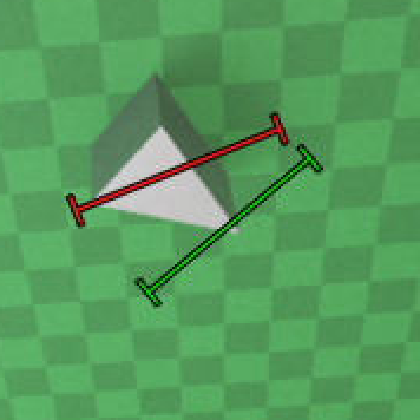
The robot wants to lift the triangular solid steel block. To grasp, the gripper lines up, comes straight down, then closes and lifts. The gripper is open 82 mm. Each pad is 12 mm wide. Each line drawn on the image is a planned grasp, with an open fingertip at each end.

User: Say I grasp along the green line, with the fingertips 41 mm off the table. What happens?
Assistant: The fingers miss it, and close on air.
